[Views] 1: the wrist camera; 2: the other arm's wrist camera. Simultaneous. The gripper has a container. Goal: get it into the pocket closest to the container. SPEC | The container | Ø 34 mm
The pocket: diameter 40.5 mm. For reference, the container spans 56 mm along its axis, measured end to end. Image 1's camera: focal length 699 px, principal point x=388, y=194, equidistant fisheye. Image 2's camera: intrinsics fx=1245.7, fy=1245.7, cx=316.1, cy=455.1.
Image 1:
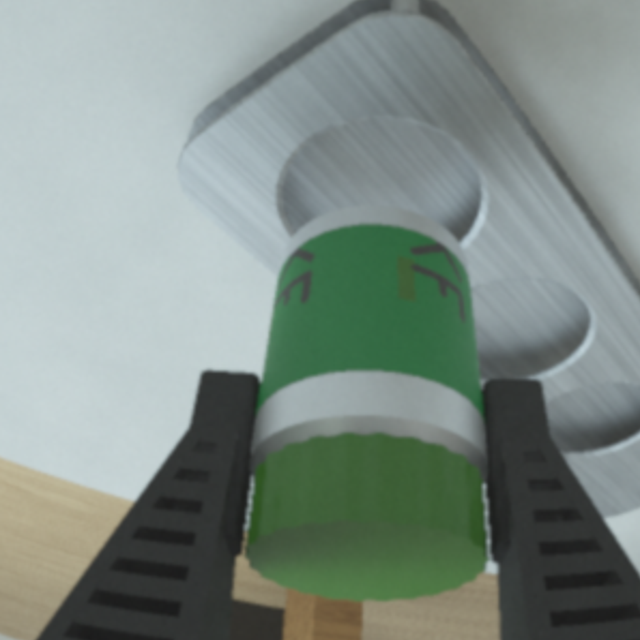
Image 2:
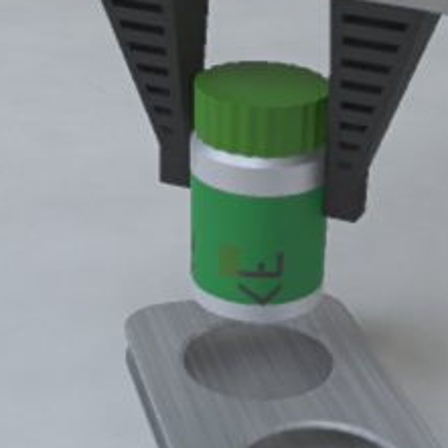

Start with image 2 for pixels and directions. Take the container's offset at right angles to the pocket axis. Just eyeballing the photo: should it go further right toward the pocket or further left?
It should go further right.

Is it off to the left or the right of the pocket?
left
